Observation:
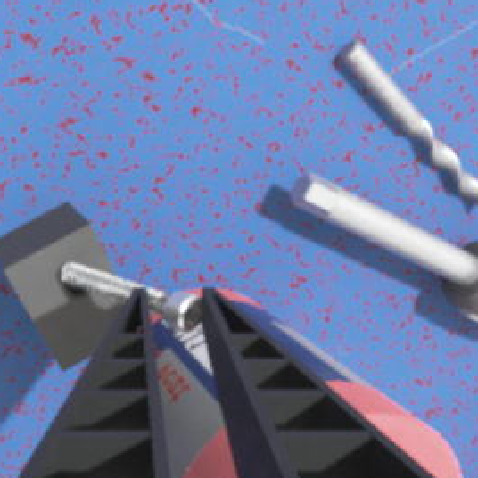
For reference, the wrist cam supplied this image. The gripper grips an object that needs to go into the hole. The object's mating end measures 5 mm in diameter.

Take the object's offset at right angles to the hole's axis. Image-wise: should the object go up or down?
Down
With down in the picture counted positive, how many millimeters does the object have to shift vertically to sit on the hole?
3.9 mm
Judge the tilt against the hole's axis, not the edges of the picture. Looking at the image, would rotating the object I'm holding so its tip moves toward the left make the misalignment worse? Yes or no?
Yes
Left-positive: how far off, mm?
2.6 mm
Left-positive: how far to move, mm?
-2.6 mm
